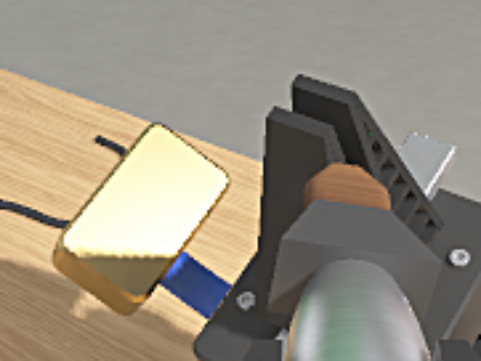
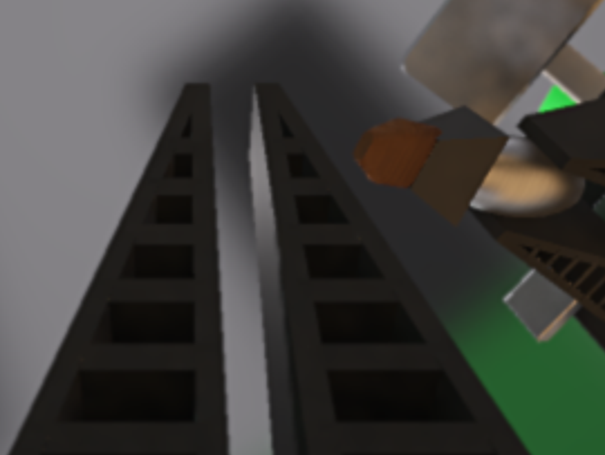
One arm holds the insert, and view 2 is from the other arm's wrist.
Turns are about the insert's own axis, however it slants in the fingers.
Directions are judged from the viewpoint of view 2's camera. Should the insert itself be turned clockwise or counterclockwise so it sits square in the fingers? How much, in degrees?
10.1° clockwise
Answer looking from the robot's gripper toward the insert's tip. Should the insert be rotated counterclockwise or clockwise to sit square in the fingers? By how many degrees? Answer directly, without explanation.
10.1° counterclockwise
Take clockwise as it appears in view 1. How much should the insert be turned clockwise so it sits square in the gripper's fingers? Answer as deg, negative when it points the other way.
-10.1
